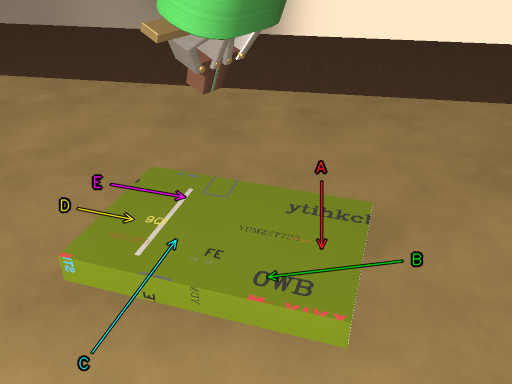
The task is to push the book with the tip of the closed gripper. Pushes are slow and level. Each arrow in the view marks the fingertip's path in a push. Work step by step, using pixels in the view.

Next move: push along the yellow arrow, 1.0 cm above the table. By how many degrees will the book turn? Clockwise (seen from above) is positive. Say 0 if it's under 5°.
Center of mass: (229, 238)
Path: (77, 208) to (132, 219)
The line of the push goes through the center of mass.
That leaves almost no lever to turn it.
Answer: 0
